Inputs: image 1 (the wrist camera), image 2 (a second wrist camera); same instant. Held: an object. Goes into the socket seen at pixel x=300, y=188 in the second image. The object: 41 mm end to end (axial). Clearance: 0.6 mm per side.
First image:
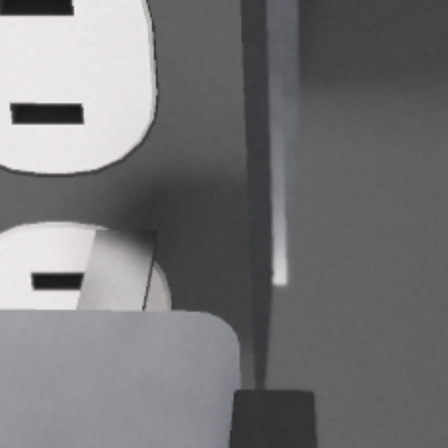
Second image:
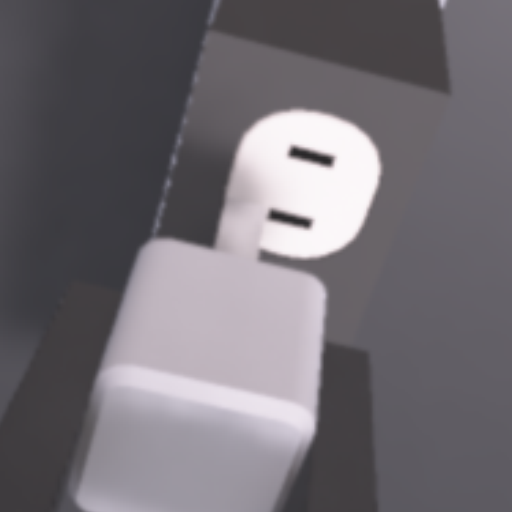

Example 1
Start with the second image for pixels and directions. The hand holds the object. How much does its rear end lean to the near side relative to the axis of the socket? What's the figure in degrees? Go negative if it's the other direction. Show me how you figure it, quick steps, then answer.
If it were straight, the object would be seen about 41° from end-on
It's seen about 41° from end-on
Its rear end leans 41 - 41 = 0°
=> 0
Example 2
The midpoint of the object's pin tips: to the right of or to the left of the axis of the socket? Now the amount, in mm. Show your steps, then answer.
Tip at [235, 235], socket at [300, 188]
Gap along the axis ≈ 3.3 mm
Pushed straight in, it lands at [238, 221]
Its miss has a component of 55.7 px left
Scale that way ≈ 6.35 px/mm
Offset = 55.7 / 6.35 = 8.8 mm
=> Left, 8.8 mm
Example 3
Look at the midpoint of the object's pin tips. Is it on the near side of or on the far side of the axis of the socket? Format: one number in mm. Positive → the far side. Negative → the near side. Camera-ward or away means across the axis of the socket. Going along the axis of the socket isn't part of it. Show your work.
The second image: tip at [235, 235], socket at [300, 188]
The first image: tip at [131, 281], socket at [70, 326]
Let g be the gap along the axis, d the offset away from the second image's camera, and s the offset to the right in the second image
s ≈ -8.8 mm
In the second image it looks 8.2 mm out along the axis: 0.62 g + 0.79 d + 0.04 s = 8.2
In the first image it looks -5.6 mm out along the axis: 0.69 g - 0.67 d + 0.28 s = -5.6
Solving: g = 3.4 mm, d = 8.2 mm
=> +8.2
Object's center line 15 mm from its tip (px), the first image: [108, 388]
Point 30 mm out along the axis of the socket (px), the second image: [282, 335]
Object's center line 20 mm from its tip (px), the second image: [215, 332]
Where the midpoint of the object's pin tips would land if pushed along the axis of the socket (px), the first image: [135, 260]
